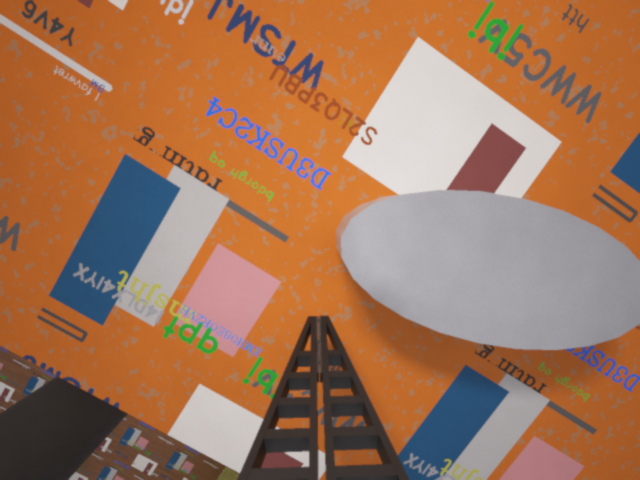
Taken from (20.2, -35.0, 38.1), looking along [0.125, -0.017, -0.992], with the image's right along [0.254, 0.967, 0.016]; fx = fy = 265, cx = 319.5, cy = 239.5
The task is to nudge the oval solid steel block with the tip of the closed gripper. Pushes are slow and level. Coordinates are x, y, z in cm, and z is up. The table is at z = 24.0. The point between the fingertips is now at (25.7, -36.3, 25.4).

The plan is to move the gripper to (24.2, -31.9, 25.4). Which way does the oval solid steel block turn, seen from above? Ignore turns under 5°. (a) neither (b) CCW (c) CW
c

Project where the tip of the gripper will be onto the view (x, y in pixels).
(397, 270)

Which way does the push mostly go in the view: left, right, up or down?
right
